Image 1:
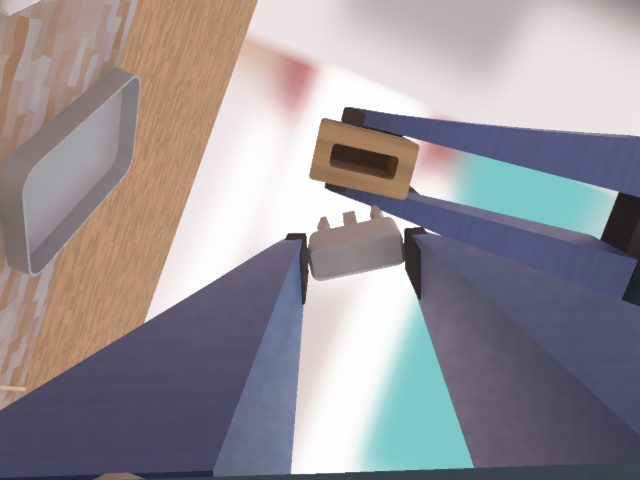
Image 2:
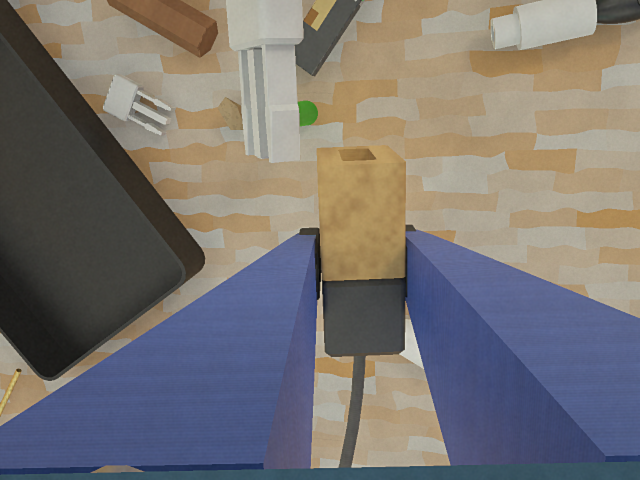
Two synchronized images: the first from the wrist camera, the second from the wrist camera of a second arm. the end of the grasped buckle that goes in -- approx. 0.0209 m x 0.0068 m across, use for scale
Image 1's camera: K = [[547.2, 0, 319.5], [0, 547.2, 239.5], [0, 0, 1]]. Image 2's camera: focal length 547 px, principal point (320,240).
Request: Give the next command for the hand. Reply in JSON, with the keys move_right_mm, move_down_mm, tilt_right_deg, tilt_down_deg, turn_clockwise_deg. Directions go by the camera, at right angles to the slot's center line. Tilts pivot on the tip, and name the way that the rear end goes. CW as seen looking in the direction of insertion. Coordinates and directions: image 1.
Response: {"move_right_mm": 4.0, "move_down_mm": -19.4, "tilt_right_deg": 0, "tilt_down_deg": 0, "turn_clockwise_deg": 25}
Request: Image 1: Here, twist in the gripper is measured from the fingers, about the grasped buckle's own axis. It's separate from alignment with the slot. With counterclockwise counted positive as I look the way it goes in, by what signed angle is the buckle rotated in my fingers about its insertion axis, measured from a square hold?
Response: 9.5°
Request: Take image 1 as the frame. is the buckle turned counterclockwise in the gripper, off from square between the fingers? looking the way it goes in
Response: yes
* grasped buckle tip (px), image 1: (350,221)
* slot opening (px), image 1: (363,161)
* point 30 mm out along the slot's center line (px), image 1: (370,174)
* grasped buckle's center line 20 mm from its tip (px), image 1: (352,236)
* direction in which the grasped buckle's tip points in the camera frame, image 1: [0.01, -0.25, 0.97]
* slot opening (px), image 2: (356,154)
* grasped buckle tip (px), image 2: (271,157)
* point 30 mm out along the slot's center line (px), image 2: (353,16)
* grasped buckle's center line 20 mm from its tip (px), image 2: (265,67)
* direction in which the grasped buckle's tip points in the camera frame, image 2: [0.04, 0.96, 0.28]
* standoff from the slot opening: 0.1 mm
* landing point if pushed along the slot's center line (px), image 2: (271,157)
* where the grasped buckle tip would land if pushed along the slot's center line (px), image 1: (350,220)
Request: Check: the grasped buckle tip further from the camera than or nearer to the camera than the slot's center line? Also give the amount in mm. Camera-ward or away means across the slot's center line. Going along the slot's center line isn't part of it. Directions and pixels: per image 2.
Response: 0.1 mm nearer
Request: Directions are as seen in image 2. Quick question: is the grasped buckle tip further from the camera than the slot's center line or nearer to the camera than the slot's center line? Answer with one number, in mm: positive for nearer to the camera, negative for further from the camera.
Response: +0.1
